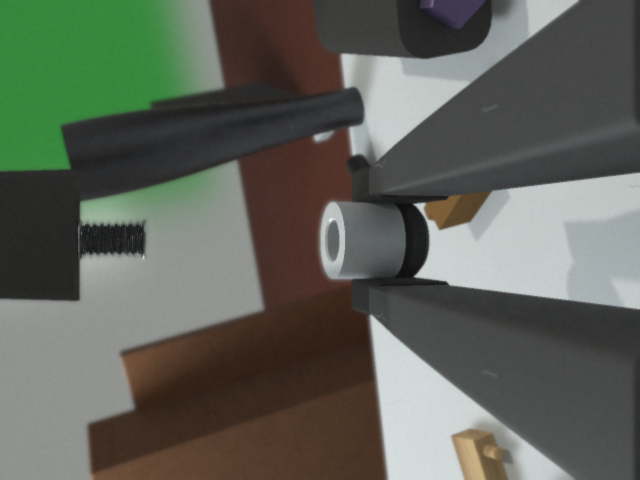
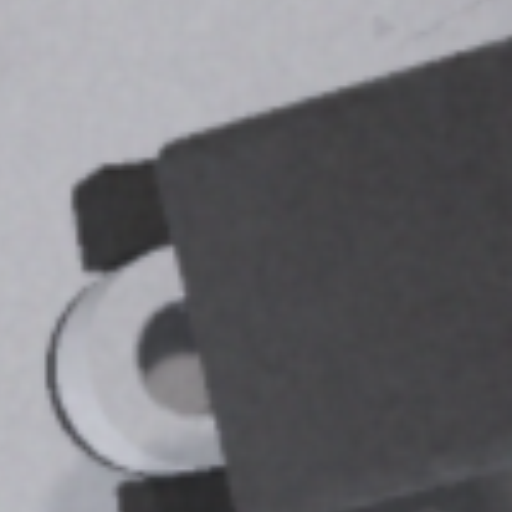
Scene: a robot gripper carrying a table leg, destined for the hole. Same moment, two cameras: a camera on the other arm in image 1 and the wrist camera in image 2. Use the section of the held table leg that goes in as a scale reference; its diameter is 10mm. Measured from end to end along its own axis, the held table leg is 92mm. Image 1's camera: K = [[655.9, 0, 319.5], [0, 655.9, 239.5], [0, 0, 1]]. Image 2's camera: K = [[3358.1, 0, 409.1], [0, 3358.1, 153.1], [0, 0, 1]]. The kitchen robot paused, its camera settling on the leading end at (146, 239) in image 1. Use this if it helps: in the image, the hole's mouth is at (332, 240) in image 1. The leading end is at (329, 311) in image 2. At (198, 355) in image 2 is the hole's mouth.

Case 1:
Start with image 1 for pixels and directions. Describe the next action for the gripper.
It's lined up and straight, so push it straight in.
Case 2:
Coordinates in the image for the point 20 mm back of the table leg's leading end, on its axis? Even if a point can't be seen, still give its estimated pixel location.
(55, 239)
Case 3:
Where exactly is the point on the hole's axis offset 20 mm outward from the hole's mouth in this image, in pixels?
(256, 240)
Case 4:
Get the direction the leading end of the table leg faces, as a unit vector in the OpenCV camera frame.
[0.95, 0.00, 0.31]
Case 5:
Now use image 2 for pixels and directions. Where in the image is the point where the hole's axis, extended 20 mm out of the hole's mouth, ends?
(248, 339)
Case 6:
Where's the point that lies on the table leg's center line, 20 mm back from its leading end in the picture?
(401, 289)
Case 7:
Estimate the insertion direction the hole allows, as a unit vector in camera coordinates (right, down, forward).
[-0.27, 0.12, 0.95]
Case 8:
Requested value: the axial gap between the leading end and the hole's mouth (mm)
47
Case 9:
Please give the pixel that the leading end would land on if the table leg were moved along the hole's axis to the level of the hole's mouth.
(199, 353)
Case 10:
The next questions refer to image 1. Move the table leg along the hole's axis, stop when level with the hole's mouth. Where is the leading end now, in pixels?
(332, 239)
